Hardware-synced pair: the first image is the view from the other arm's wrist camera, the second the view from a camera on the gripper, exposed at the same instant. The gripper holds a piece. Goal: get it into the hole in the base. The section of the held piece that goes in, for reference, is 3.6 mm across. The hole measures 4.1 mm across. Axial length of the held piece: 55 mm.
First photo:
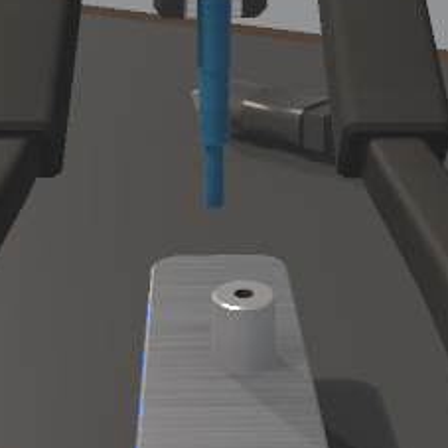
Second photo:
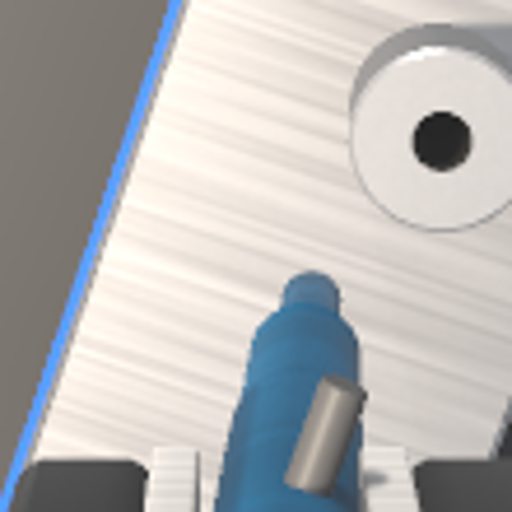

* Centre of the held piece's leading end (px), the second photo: x=311, y=299
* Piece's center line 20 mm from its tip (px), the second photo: x=301, y=391
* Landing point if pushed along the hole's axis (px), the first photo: x=215, y=312
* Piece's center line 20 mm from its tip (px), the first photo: x=214, y=106
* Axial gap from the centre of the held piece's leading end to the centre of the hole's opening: 22.3 mm

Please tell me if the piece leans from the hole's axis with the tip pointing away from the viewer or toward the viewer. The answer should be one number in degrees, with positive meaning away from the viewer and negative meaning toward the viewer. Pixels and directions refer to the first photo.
0.1

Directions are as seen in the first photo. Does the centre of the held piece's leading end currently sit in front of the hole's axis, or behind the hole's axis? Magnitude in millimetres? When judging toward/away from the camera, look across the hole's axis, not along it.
8.6 mm in front

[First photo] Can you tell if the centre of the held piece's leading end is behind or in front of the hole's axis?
In front
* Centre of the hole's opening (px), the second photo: x=442, y=141

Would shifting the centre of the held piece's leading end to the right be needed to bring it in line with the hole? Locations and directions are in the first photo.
Yes

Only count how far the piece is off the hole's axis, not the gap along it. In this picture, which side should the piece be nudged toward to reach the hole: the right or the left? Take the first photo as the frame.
It should be nudged toward the right.
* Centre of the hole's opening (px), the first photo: x=243, y=293
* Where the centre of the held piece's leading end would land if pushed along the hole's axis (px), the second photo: x=318, y=222
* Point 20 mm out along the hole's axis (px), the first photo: x=243, y=200
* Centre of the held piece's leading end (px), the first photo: x=214, y=205

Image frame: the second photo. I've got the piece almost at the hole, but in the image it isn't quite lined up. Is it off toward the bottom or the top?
bottom
